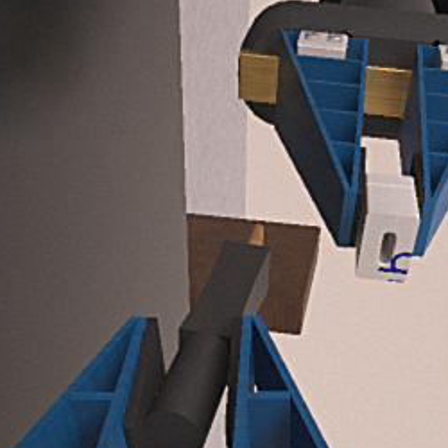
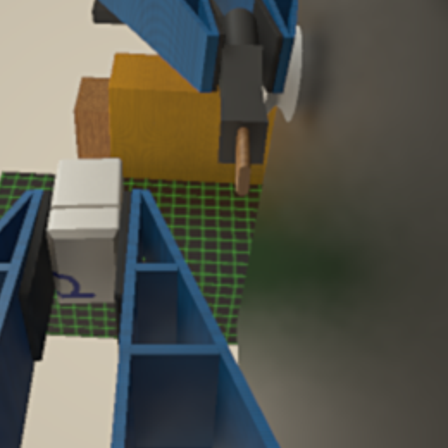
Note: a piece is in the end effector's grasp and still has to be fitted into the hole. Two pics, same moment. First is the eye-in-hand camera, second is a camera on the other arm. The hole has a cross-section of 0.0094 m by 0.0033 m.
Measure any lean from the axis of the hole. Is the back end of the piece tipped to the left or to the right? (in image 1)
left
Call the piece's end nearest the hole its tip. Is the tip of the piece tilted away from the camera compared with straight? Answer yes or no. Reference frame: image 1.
yes
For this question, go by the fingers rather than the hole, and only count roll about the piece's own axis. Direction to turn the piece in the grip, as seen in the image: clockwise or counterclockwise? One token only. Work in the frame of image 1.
counterclockwise
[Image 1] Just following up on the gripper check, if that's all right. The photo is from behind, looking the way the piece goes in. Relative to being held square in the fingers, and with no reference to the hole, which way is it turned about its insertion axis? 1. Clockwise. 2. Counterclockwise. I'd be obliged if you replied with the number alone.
1
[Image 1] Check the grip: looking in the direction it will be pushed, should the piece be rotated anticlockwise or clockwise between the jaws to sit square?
It should be rotated anticlockwise between the jaws.
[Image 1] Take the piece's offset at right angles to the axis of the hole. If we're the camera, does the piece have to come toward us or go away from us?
away from us
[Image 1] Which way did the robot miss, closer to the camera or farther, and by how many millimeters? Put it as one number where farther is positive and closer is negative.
-3 mm
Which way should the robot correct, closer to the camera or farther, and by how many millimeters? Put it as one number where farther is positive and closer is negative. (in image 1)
+3 mm
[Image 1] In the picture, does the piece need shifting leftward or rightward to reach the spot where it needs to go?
It needs shifting rightward.
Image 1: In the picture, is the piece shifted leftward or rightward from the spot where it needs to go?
It's shifted leftward.
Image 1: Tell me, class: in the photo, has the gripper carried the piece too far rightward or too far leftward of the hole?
It has carried it too far leftward.
